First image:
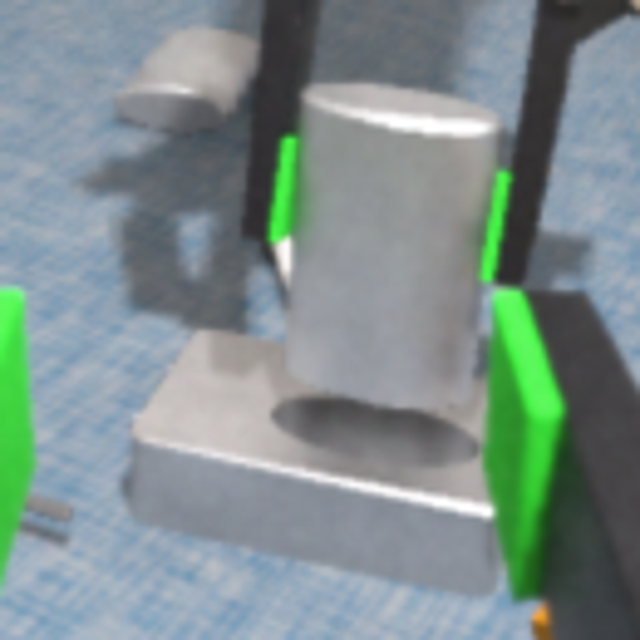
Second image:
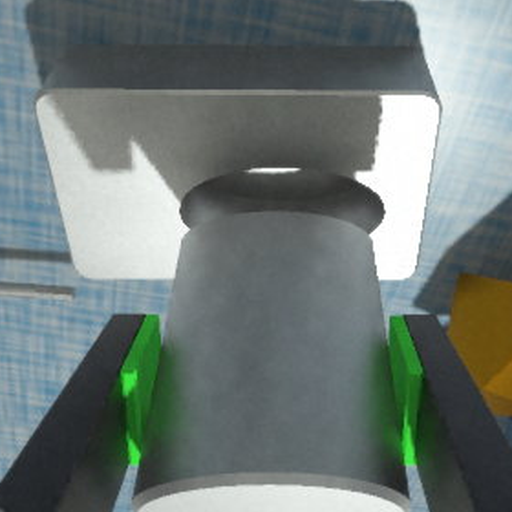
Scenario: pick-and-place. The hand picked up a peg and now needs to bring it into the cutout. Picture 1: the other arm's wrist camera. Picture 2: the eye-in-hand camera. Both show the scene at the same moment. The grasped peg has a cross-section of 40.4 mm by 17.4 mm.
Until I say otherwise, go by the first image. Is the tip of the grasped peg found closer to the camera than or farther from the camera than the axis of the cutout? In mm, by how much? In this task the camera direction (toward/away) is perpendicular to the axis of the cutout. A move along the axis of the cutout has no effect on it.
0.5 mm farther
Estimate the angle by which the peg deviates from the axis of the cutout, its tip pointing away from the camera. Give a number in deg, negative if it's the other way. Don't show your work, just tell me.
0.2
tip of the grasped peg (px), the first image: (375,385)
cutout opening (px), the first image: (374,430)
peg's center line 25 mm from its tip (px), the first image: (385,282)
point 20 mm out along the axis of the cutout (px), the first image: (383,352)
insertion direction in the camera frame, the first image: [-0.06, 0.88, 0.46]
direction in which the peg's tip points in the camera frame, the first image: [-0.06, 0.88, 0.47]
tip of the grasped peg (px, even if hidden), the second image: (277,242)
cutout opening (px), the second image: (282,212)
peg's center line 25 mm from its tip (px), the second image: (275,323)
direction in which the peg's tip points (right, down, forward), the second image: [0.00, -0.66, 0.75]
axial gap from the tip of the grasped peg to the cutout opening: 11.4 mm
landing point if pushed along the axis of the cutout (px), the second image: (278,211)
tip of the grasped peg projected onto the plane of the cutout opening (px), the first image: (370,429)
